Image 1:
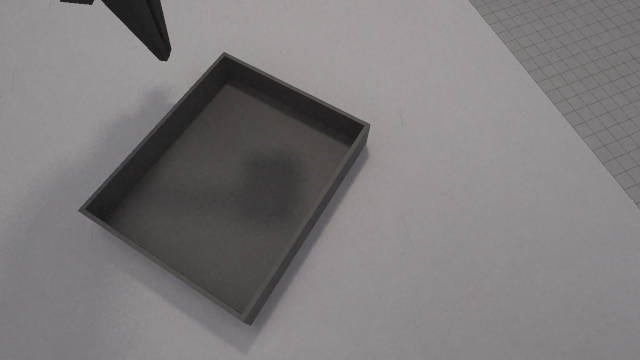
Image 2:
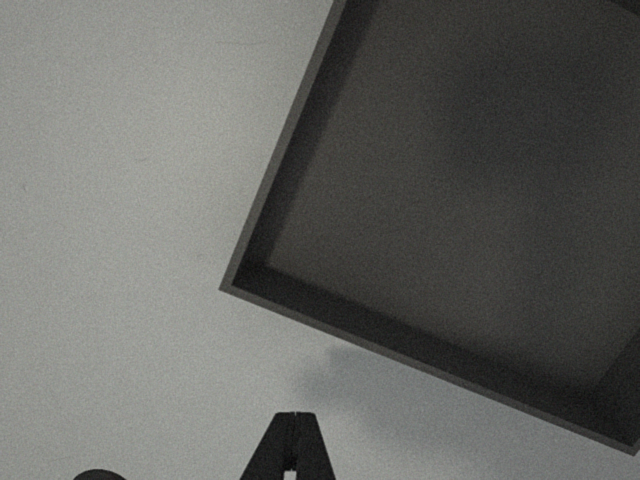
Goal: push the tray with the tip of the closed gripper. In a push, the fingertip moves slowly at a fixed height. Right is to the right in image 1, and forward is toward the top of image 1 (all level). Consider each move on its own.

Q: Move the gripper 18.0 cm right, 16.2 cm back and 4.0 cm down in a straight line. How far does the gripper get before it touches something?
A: About 19.0 cm

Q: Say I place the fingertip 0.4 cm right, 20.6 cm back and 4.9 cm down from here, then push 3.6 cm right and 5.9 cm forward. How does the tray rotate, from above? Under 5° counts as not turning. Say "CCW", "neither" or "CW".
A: neither

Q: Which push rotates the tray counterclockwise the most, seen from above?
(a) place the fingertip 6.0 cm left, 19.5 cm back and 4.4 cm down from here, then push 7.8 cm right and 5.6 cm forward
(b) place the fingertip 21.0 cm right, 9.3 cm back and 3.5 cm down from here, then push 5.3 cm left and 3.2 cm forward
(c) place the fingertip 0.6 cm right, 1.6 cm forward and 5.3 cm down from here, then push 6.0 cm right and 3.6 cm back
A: (b)
